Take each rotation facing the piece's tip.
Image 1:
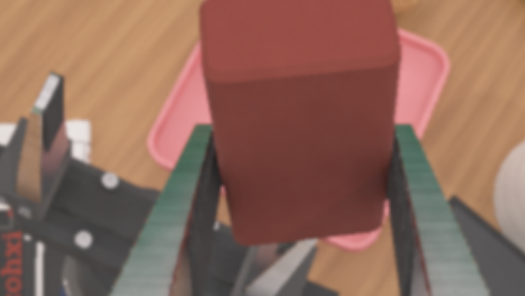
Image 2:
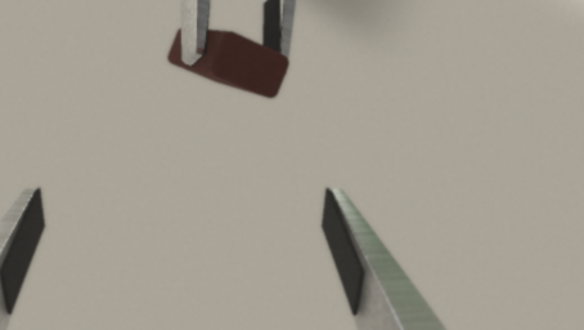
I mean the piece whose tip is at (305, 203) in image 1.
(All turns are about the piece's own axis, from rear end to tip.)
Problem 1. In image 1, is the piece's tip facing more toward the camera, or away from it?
away
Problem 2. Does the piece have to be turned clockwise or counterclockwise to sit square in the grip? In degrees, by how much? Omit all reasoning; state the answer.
counterclockwise, 7 degrees
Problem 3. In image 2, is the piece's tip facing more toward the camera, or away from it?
toward
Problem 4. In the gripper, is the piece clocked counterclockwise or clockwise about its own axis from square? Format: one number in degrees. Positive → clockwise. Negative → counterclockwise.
7
